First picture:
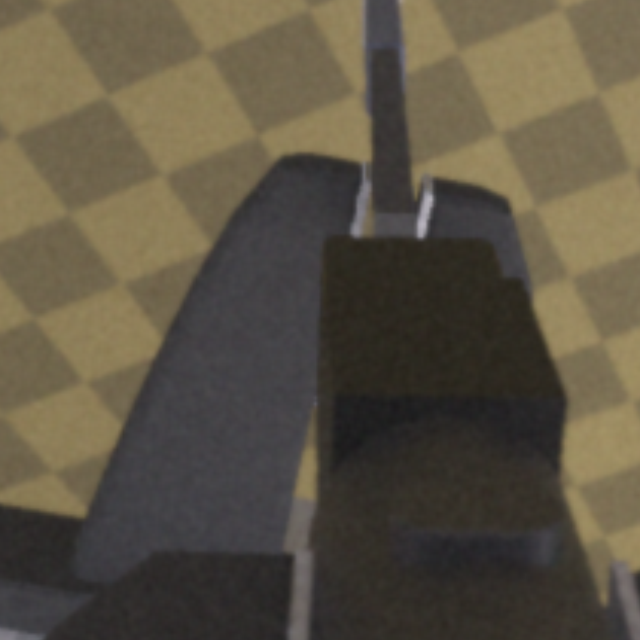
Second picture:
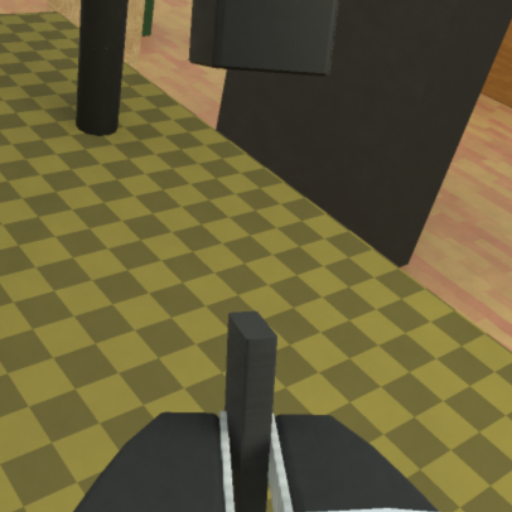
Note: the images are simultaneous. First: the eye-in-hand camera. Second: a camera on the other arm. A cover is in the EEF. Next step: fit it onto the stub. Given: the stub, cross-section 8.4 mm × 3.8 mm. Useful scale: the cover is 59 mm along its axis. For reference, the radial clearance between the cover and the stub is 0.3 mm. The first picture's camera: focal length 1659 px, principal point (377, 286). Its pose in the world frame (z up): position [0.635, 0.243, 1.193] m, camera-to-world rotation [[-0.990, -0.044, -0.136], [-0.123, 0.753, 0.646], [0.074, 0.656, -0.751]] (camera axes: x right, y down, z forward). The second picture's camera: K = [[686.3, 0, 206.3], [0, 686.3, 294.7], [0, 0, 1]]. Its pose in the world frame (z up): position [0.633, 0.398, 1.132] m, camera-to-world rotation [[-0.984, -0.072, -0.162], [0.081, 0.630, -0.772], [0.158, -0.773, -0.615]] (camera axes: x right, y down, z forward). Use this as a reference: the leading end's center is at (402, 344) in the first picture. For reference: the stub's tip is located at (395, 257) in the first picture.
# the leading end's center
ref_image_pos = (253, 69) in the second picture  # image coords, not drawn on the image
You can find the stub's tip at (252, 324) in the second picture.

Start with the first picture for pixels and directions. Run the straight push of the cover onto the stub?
No. Swing the cover's back end 3 deg left, pivoting on its leading end. Twist it 3 deg counterclockwise, as seen from its back end. Move the cover 4.1 mm farther from the camera. Then guide it straight on.
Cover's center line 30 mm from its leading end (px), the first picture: (443, 563)
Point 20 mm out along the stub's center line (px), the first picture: (400, 347)
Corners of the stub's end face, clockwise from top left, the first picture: (373, 213), (416, 212), (417, 300), (374, 301)
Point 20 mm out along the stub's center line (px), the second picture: (260, 155)
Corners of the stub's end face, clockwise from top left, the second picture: (227, 312), (256, 310), (278, 337), (246, 339)
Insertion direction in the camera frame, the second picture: [-0.02, 0.94, 0.34]
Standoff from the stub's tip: 28.9 mm
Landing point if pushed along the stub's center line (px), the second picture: (242, 312)
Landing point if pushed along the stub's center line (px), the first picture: (394, 213)
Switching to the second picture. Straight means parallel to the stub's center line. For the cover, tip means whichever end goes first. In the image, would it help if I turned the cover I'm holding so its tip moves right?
Yes
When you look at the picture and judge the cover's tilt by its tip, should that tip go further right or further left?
The tip should go further right.
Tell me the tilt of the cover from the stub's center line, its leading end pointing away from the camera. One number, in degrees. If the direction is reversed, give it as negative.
-1
